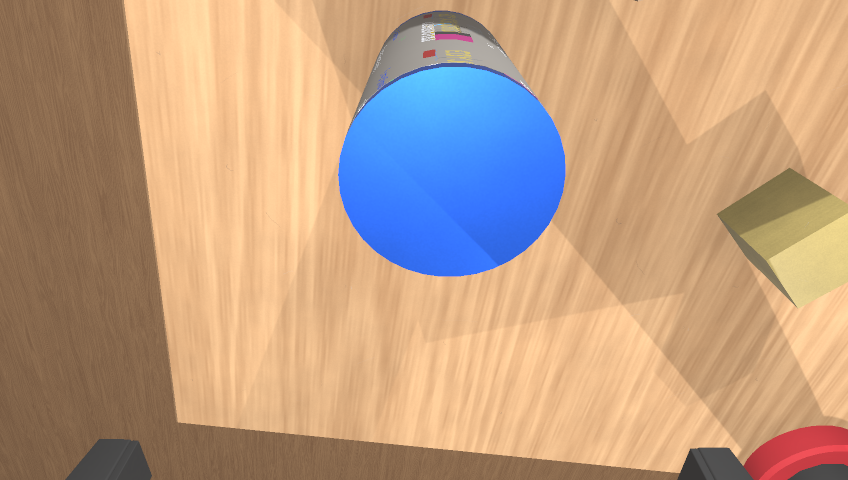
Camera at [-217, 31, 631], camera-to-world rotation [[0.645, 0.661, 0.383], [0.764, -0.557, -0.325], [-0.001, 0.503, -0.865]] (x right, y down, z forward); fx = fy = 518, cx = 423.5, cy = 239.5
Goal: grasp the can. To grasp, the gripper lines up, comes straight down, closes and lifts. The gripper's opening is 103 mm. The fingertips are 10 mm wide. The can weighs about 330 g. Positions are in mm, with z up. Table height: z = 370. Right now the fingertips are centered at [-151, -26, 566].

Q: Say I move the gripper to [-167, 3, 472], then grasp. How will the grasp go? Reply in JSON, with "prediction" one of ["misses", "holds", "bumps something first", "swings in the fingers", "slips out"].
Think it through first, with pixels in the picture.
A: Open fingertips: [296, 140] and [618, 146]
Their height above the table: 102 mm
Way in: clear.
The fingers overlap it by 20 mm from their tips.
Width at the pads: 65 mm
Once gripped, the pads press on it head-on.
Weight: about 330 g
Center of mass: [444, 120], 5 mm horizontally from the middle of where it's gripped
The pads can hold that.
Answer: {"prediction": "holds"}

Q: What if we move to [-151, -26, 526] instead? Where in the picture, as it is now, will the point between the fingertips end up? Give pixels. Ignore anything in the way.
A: [417, 325]

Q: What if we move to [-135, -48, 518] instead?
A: [400, 378]
